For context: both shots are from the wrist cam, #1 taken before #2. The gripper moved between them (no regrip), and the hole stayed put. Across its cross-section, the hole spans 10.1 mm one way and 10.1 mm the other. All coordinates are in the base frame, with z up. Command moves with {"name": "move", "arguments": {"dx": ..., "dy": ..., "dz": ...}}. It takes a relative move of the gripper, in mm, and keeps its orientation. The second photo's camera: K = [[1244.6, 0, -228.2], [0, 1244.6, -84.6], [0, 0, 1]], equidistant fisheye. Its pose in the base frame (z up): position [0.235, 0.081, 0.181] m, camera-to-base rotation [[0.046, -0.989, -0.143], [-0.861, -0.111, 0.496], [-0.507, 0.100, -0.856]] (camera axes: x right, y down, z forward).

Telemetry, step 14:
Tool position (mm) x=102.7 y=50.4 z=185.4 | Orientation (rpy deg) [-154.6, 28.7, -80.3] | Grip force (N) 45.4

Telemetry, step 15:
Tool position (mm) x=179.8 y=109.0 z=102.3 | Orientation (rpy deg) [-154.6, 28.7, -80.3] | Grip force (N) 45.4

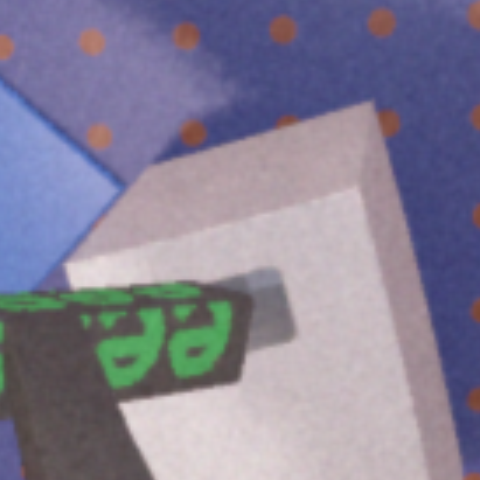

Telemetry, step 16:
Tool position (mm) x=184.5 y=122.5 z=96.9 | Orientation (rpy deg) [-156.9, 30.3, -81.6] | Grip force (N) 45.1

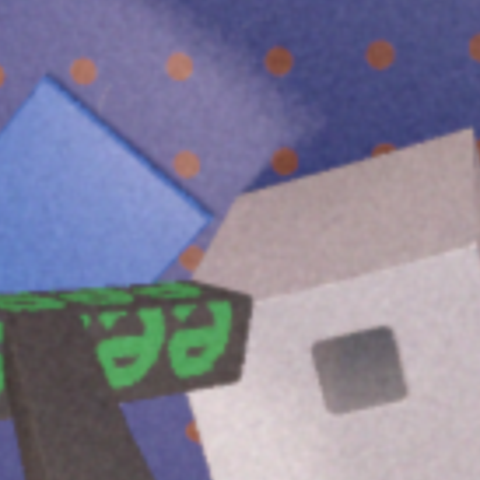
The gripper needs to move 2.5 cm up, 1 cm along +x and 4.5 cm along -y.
{"name": "move", "arguments": {"dx": 10.0, "dy": -45.0, "dz": 25.0}}
